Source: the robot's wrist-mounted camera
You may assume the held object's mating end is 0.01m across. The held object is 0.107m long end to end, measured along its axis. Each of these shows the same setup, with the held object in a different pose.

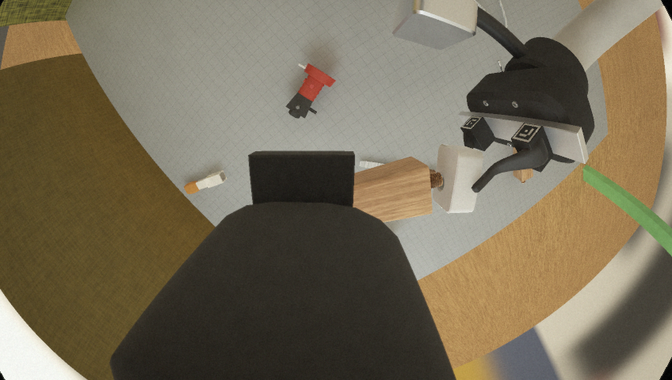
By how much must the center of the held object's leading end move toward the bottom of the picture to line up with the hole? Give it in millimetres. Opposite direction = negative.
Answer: +2
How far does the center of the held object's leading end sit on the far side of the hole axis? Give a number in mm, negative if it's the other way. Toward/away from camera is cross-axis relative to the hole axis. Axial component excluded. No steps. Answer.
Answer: -4
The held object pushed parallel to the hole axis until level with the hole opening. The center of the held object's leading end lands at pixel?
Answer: [443, 179]
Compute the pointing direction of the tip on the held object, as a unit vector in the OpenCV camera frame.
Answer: [0.97, -0.22, -0.04]

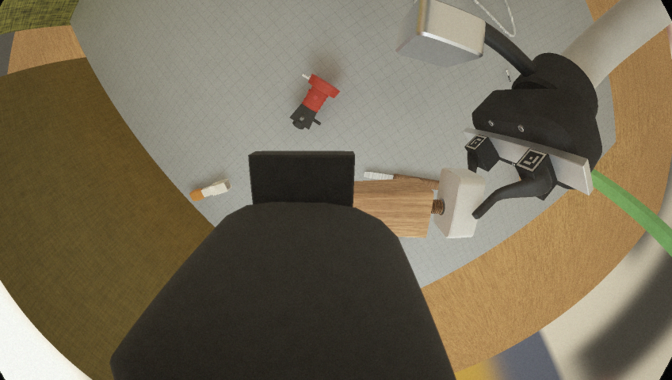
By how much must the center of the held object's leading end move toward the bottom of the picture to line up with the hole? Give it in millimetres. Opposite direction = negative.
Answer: 0
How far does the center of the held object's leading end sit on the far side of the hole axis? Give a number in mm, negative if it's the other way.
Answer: 0
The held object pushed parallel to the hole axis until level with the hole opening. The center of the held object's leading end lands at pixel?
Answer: [441, 206]
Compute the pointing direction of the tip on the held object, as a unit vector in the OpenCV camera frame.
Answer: [1.00, 0.01, -0.01]

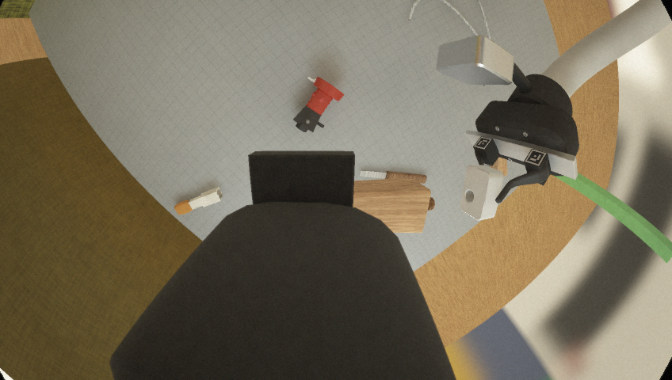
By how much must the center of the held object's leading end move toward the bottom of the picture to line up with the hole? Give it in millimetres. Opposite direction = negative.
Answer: -2
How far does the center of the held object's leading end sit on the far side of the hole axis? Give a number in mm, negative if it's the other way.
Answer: -4
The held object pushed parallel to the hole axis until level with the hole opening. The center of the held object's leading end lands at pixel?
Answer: [472, 198]
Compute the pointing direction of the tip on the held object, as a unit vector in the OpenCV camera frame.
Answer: [0.98, 0.00, 0.19]

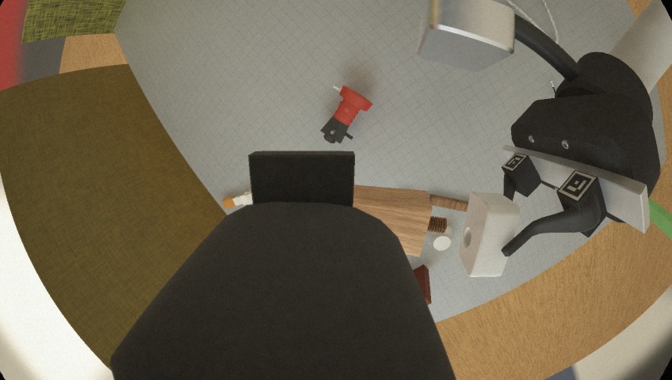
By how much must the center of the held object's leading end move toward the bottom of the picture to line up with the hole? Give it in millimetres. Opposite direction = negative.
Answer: +7
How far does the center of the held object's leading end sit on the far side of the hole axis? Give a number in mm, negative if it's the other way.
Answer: +11
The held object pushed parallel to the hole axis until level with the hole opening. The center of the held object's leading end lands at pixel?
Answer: [461, 226]
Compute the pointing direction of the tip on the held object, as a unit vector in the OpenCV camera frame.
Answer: [0.96, 0.15, -0.23]

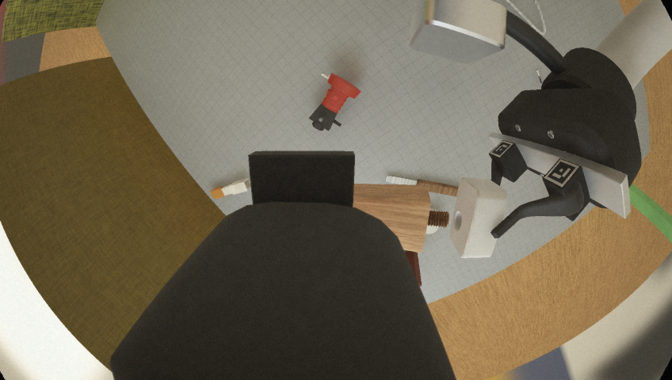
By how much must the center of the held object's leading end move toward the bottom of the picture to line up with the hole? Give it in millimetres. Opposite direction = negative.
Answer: +1
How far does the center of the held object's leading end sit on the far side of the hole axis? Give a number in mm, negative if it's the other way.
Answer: -2
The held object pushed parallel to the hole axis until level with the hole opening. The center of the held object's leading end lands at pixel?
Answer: [458, 220]
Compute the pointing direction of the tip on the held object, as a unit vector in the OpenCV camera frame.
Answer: [0.95, 0.09, -0.28]

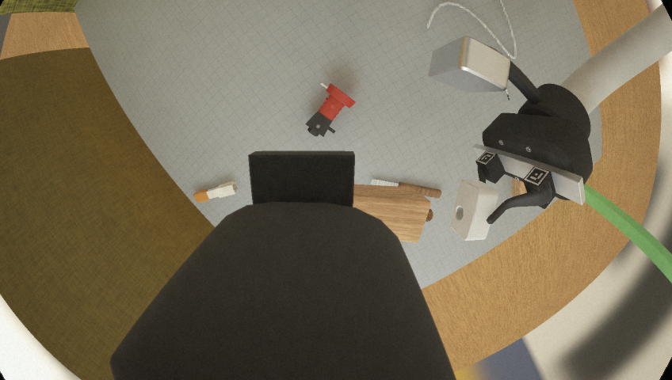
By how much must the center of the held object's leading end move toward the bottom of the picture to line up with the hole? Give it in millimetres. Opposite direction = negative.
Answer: -2
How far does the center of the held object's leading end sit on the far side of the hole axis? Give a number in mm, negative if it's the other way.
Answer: 0
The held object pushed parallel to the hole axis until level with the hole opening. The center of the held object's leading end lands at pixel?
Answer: [458, 215]
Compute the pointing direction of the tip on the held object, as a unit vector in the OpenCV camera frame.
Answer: [0.97, 0.11, 0.20]

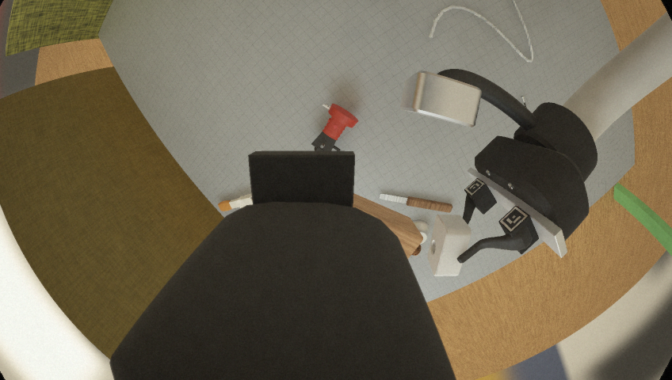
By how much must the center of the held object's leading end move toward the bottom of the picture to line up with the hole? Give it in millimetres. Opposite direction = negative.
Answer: -2
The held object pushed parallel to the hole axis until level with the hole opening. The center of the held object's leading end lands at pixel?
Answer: [435, 250]
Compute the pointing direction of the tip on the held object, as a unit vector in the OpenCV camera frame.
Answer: [0.87, 0.45, 0.20]
